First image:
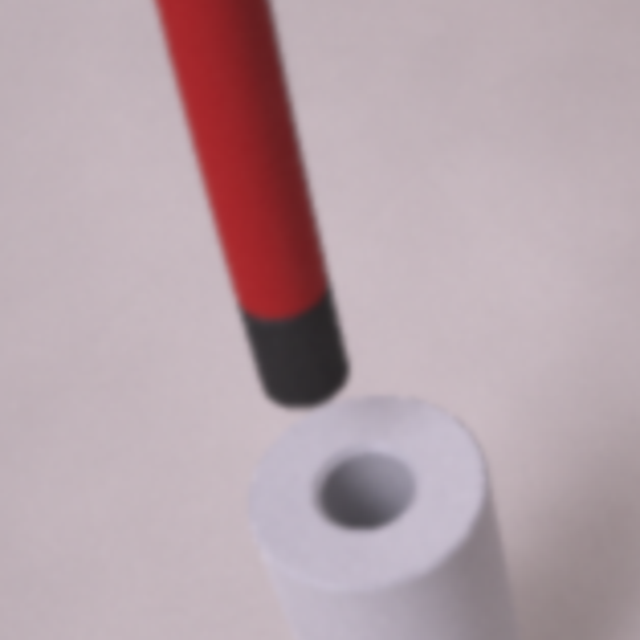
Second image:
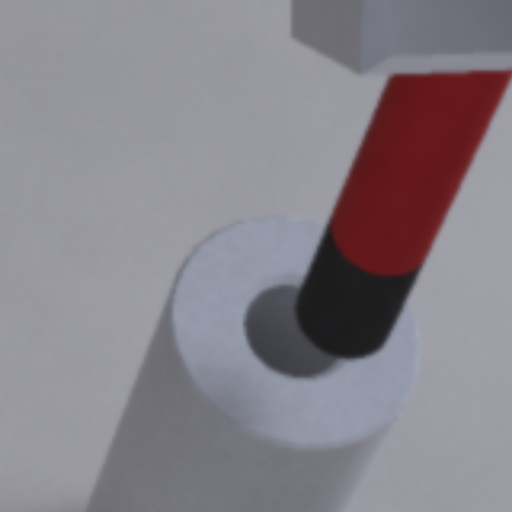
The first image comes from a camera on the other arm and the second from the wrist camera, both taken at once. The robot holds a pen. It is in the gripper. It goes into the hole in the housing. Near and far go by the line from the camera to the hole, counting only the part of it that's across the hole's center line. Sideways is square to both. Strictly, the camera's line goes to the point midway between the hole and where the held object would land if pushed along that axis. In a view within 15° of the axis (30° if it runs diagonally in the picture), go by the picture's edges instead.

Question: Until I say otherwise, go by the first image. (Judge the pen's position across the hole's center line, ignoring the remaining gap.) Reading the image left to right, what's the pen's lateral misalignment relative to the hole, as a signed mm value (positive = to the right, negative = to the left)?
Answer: -2.5 mm
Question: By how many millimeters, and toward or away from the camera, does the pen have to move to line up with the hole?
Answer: 5.0 mm toward the camera.
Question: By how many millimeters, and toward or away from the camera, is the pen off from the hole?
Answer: 5.0 mm away from the camera.
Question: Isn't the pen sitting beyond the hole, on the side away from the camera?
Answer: Yes
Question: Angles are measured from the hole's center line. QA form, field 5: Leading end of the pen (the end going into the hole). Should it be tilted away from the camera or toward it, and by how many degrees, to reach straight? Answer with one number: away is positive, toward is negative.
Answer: -2°
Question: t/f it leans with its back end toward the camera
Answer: true
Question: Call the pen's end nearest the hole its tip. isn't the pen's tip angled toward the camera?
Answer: no
